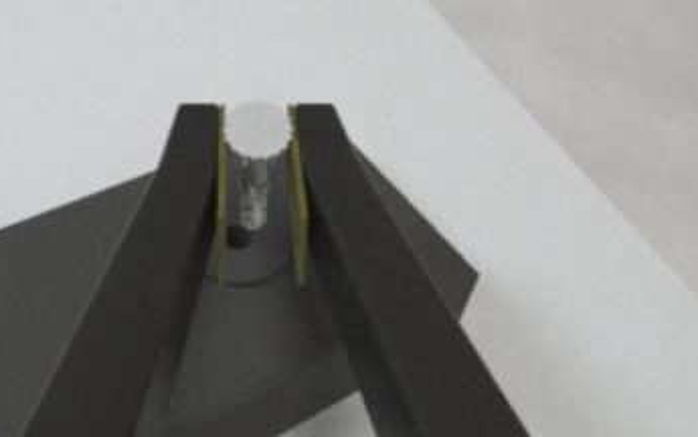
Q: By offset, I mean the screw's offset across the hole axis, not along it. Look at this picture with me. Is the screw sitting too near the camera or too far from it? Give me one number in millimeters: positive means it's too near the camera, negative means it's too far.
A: +2.6 mm

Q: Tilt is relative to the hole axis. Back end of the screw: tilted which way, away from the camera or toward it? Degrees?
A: Toward the camera, 15°

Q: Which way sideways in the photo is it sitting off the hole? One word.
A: right

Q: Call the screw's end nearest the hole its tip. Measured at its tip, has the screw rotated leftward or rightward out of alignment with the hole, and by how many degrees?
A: Rightward, 4°

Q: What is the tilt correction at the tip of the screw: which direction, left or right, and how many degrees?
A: Left, 4°
